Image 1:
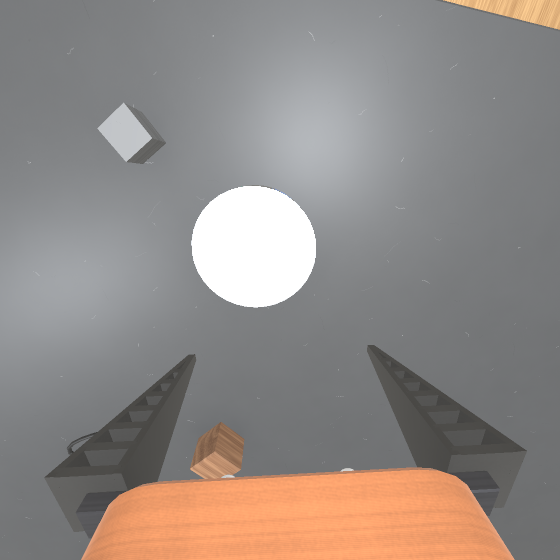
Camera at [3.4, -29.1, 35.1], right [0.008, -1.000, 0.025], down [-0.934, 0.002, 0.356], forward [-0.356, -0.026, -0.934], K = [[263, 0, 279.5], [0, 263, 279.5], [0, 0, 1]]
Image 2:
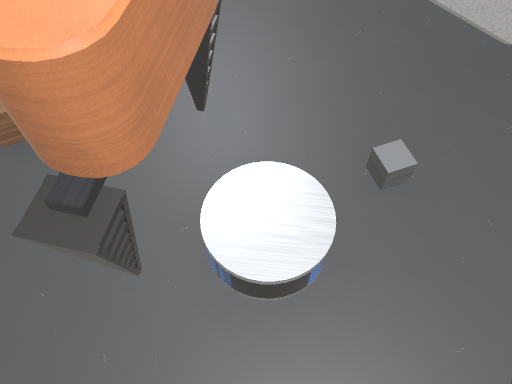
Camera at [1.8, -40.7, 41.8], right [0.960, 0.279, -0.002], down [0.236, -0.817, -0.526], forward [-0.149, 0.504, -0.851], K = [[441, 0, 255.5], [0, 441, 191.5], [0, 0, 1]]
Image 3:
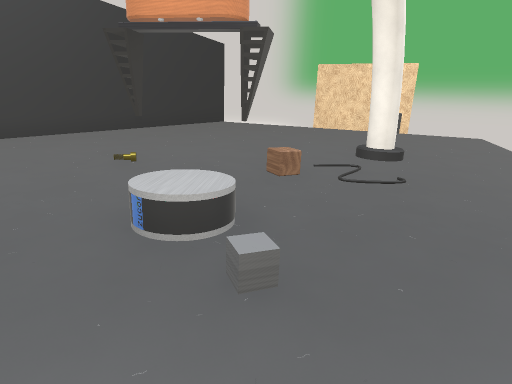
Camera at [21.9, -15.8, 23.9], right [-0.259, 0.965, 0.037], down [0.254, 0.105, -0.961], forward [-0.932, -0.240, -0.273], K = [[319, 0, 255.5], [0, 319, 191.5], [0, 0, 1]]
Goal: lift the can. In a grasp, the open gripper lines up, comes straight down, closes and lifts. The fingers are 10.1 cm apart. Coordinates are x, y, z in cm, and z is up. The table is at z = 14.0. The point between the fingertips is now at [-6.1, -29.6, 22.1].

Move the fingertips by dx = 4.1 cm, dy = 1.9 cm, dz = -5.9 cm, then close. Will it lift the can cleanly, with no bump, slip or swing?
Yes.

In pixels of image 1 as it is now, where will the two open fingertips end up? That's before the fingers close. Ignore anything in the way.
[186, 261] and [322, 254]

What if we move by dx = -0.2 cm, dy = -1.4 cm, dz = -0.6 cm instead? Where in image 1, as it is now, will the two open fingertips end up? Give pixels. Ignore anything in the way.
[222, 354] and [386, 345]

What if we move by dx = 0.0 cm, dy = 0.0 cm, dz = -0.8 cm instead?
[199, 348] and [362, 340]

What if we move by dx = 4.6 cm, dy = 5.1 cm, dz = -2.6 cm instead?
[115, 269] and [280, 261]

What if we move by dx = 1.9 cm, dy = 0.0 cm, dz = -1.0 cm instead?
[196, 320] and [365, 311]
